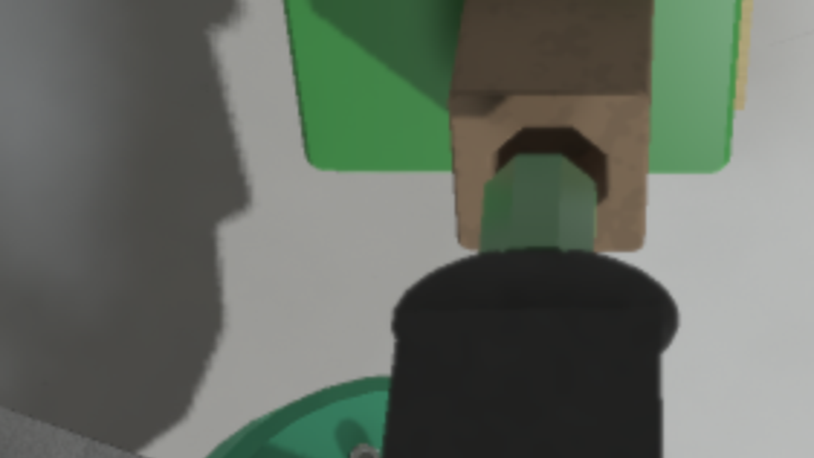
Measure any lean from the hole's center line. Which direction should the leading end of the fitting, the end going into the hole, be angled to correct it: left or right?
right
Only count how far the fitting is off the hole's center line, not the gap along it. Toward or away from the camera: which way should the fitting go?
Away from the camera
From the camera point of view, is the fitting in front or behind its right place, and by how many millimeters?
In front, 4.5 mm
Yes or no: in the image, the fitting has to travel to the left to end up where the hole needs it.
No
